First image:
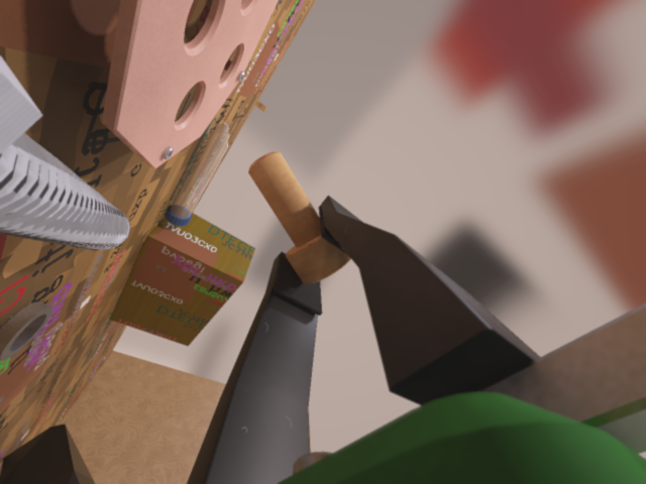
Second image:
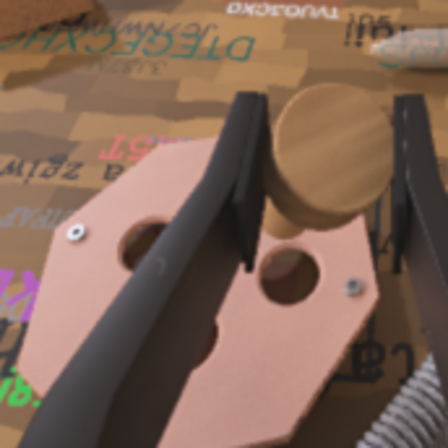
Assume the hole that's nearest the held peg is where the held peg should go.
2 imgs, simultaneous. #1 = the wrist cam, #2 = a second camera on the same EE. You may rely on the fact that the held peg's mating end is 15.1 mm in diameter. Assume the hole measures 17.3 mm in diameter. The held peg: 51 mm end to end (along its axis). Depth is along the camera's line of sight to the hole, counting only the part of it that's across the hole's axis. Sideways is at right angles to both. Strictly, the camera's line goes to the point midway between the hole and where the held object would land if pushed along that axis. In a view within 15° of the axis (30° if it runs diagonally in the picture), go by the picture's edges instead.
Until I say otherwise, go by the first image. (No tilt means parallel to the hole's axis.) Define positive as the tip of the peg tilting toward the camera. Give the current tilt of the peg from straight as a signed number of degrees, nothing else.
-15.7
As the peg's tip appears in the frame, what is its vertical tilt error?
Tip tilted up
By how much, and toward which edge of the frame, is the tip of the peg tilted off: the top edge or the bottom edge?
22.8° toward the top edge
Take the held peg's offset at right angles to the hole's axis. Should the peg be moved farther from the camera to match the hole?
Yes
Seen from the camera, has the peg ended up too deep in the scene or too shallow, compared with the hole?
Too shallow
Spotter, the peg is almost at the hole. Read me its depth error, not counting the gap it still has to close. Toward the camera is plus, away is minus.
+1.2 mm
